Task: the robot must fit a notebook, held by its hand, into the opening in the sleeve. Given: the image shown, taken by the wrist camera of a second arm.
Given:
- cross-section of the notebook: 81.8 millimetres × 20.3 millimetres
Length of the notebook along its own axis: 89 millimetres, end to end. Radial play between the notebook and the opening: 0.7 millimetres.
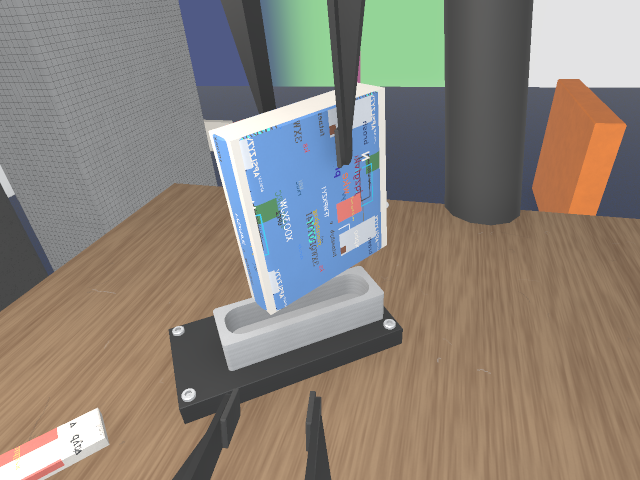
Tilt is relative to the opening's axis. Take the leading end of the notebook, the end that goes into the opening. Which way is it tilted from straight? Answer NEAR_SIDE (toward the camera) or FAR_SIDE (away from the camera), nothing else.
FAR_SIDE
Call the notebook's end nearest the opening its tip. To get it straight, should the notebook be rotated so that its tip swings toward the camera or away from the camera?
Toward the camera
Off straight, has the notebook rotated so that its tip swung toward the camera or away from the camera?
Away from the camera
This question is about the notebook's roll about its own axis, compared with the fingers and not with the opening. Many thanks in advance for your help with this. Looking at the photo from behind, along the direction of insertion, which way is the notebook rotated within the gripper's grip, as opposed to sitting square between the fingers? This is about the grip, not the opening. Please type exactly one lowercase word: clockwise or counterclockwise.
clockwise
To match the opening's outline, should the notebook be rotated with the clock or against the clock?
with
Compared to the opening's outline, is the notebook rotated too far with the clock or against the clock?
against
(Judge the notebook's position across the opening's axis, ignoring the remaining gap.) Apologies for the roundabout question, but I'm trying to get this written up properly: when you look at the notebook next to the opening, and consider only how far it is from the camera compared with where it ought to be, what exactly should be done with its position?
Move it closer to the camera
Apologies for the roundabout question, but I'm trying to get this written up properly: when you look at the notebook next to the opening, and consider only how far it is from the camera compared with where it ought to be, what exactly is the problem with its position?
It's too far from the camera
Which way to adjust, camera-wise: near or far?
Near.
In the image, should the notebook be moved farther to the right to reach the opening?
No
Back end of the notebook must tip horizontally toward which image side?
Right
